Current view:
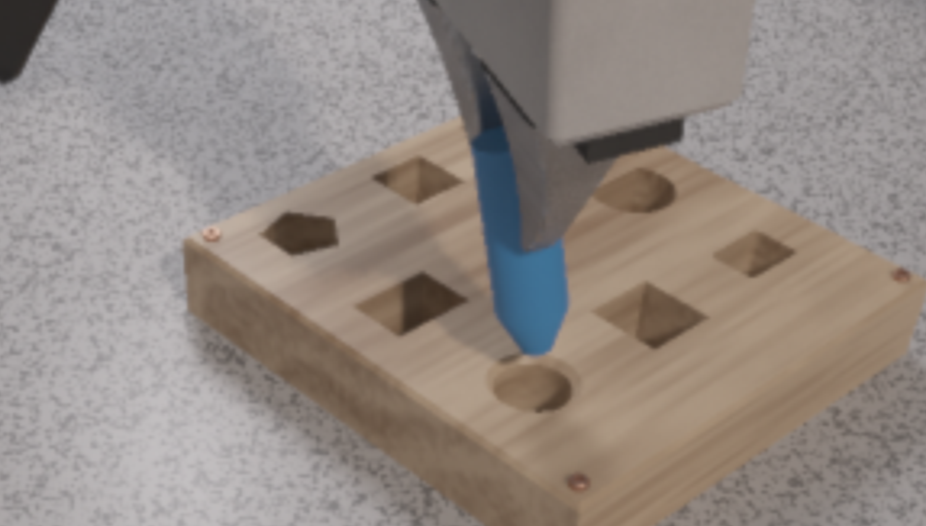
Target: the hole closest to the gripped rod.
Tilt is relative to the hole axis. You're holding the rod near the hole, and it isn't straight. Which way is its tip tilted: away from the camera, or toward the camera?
toward
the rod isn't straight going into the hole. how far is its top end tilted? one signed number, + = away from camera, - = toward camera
+8°
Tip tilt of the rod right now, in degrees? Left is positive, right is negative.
-13°
